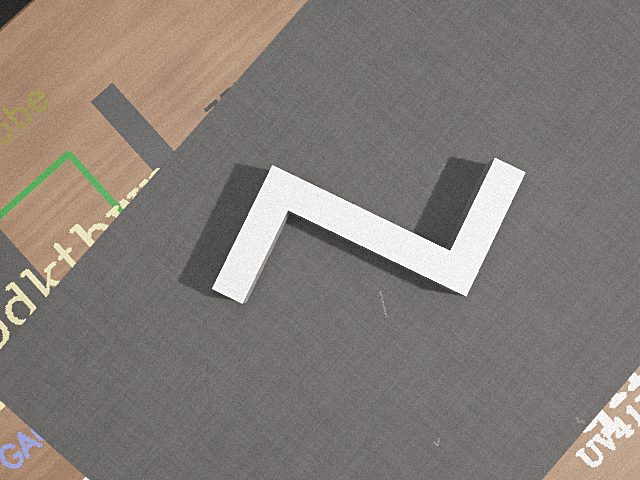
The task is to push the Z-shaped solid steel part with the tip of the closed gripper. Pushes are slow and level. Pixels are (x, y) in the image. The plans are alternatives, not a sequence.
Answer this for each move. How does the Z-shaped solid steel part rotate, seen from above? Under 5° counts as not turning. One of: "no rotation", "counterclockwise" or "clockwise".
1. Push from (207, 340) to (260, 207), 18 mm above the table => clockwise
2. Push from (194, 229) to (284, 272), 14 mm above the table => counterclockwise
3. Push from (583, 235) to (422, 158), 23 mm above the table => counterclockwise
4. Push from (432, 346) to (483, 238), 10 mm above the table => counterclockwise
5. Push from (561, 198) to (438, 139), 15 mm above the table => counterclockwise
